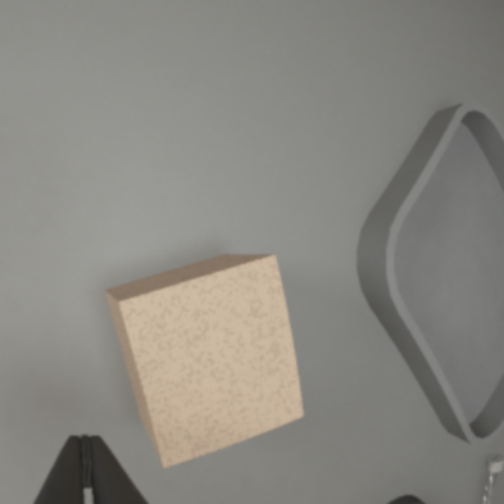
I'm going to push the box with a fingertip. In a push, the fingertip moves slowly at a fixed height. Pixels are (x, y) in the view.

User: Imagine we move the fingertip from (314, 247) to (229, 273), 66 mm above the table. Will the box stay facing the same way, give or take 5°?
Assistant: No

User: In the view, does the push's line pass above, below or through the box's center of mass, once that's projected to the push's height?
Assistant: Above it

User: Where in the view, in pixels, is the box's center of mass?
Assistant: (200, 349)

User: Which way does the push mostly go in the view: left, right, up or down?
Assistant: left
